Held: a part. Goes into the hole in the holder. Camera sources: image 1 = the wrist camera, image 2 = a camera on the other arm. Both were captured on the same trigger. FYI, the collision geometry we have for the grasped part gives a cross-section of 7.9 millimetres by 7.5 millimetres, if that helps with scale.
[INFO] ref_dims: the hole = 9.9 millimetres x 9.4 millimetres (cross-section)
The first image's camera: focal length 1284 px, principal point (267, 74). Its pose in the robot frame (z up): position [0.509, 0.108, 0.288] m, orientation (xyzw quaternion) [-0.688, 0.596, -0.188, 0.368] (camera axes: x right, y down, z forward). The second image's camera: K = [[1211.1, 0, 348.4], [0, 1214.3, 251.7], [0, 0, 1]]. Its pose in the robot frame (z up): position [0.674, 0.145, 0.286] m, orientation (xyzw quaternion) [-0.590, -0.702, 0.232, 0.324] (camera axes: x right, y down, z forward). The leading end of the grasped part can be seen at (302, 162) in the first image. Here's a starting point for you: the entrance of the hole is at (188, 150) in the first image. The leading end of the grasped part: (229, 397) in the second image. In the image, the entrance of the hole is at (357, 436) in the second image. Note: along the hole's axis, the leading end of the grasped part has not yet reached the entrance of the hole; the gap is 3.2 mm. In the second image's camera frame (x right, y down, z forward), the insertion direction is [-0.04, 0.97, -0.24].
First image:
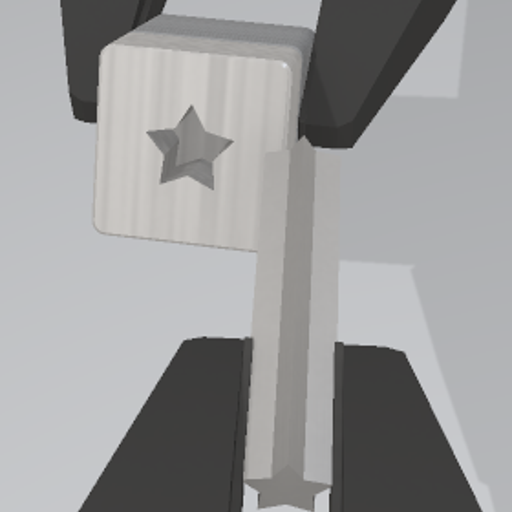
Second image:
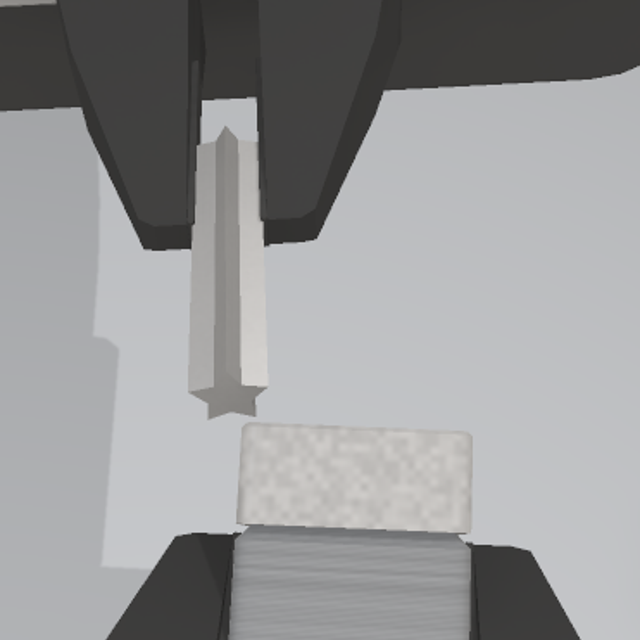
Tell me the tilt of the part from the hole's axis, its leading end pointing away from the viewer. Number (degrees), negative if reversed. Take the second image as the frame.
-32.0
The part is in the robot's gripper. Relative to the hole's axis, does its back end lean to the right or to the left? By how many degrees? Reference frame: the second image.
4.6° left
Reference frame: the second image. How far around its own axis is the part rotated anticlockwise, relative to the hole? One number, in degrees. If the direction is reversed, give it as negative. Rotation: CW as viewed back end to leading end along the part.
0.0
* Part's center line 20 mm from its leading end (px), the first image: (295, 317)
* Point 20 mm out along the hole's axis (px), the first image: (144, 201)
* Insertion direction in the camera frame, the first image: [0.15, -0.18, 0.97]
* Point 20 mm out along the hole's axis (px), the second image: (364, 240)
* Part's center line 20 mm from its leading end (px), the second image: (228, 255)
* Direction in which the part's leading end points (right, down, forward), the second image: [0.07, 0.70, -0.71]
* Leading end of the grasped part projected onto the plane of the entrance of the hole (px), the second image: (226, 430)
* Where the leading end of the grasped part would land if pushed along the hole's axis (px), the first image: (306, 155)
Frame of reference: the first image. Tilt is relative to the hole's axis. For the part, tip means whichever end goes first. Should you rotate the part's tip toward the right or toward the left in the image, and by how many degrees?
Toward the right, 4.1°
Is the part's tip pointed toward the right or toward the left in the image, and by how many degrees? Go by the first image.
Toward the left, 4.1°
